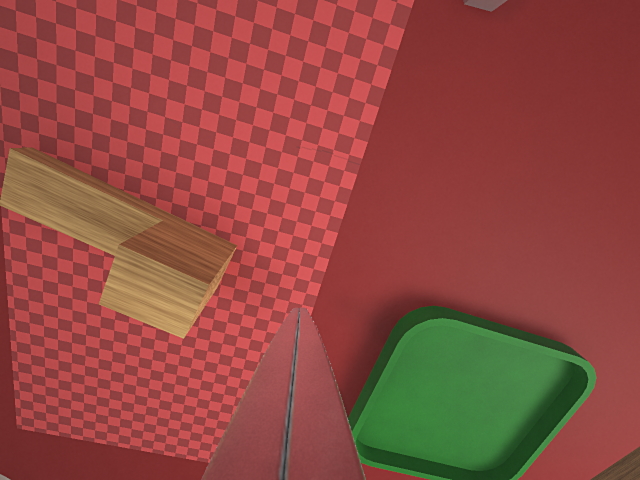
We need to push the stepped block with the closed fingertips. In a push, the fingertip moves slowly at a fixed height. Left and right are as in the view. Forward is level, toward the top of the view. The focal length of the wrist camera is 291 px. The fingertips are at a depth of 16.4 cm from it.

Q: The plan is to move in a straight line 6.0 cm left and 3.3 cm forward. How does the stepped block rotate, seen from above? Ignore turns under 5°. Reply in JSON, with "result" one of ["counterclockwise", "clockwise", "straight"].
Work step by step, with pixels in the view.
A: The push goes from (300, 311) to (183, 257).
In the view, it goes mostly left.
The center of mass is at (148, 250). Projected to the push's height, it's at (132, 261).
The push's line passes above the center of mass.
Pushing left, above the center of mass, turns it counterclockwise.
Answer: {"result": "counterclockwise"}

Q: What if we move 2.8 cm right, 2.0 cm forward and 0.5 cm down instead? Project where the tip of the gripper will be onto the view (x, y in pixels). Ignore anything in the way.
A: (350, 274)
